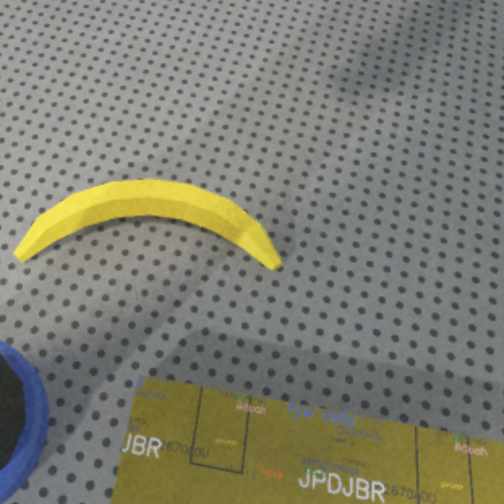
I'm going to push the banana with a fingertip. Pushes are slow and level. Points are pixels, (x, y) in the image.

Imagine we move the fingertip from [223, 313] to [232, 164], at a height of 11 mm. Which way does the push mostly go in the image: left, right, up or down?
up

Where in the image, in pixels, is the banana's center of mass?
[150, 211]

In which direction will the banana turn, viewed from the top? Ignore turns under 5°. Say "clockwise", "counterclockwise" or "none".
counterclockwise
